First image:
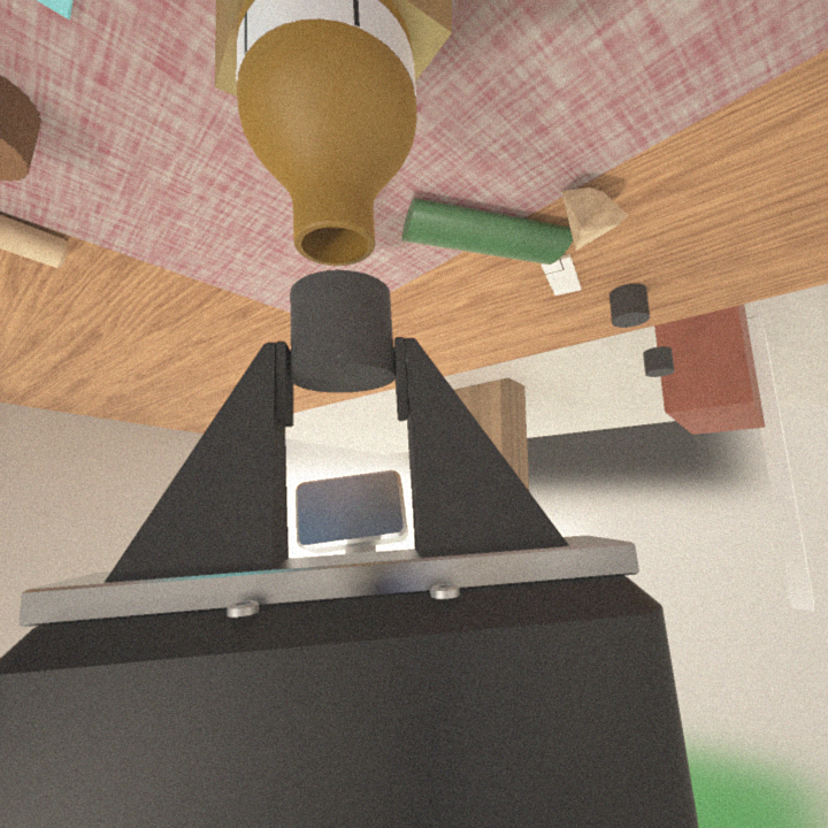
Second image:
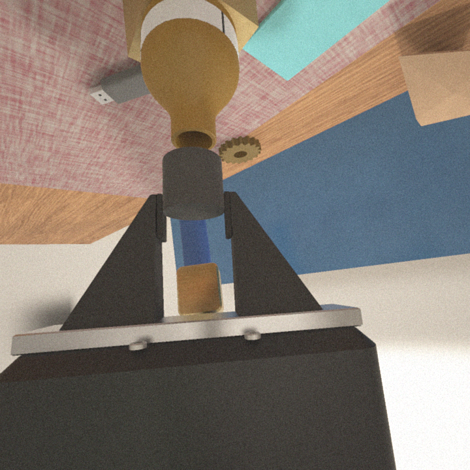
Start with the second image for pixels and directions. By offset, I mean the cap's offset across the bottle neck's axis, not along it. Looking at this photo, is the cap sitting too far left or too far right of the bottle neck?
It's sitting too far left.
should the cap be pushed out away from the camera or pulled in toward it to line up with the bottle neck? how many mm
pushed out away from the camera, 2.8 mm
